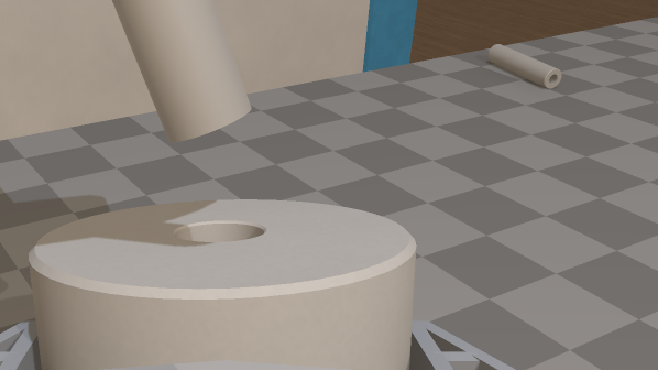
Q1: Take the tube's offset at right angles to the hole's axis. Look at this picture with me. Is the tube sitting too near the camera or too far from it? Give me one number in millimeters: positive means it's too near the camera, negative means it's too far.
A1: +7.6 mm

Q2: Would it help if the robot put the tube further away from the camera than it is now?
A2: Yes

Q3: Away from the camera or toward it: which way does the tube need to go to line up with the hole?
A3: away

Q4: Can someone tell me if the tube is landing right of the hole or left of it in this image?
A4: It's landing left of it.

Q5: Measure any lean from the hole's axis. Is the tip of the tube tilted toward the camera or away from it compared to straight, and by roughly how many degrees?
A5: Away from the camera, 5.0°

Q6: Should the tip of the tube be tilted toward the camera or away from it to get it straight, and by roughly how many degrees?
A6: Toward the camera, 5.0°

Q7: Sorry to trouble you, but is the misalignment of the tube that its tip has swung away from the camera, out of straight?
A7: Yes

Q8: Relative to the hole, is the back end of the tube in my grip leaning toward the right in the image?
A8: No

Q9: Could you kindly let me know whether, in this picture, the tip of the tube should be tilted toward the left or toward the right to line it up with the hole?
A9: The tip should be tilted toward the left.
